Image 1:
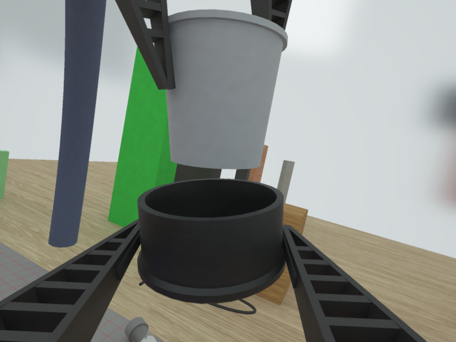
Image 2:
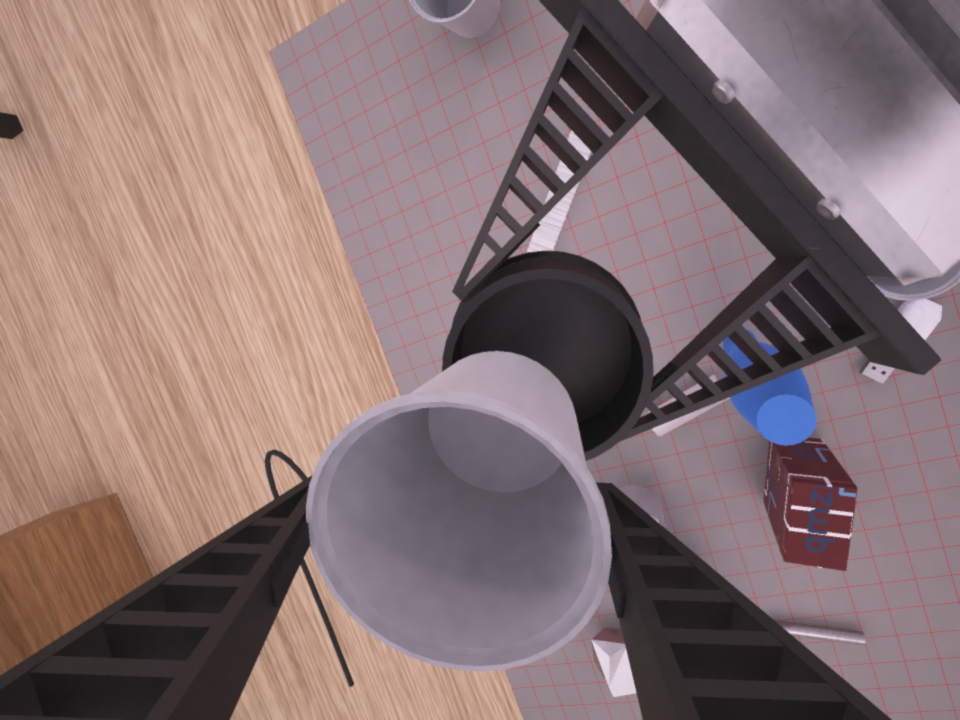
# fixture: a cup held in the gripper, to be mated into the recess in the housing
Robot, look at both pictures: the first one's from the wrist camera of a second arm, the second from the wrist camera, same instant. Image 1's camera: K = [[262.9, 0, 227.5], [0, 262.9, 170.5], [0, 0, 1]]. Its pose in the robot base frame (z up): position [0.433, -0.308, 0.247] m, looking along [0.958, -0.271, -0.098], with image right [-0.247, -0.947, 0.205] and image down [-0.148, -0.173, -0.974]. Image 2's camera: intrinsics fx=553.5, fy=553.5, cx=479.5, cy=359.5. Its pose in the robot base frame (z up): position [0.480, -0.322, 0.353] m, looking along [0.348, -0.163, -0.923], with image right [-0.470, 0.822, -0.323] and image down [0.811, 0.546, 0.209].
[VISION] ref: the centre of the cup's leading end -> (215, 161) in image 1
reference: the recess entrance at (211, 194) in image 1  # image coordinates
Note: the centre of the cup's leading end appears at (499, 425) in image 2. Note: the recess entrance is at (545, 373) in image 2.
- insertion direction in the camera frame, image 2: [0.11, -0.30, 0.95]
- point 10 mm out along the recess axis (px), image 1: (211, 165)
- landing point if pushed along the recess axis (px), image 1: (216, 184)
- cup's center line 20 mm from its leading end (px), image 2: (482, 464)
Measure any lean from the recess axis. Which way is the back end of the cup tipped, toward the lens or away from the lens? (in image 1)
Away from the lens
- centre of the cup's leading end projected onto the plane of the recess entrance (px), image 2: (501, 409)
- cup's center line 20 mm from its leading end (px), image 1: (219, 110)
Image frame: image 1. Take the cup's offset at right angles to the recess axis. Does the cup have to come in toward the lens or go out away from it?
in
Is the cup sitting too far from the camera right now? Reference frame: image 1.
Yes
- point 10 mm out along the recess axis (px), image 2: (545, 388)
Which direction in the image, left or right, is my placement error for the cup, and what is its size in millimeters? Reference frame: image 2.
Left, 9.5 mm
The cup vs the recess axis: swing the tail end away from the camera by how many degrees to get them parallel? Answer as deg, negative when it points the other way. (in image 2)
1
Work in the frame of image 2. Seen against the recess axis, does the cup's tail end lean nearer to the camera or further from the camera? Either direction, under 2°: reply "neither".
neither
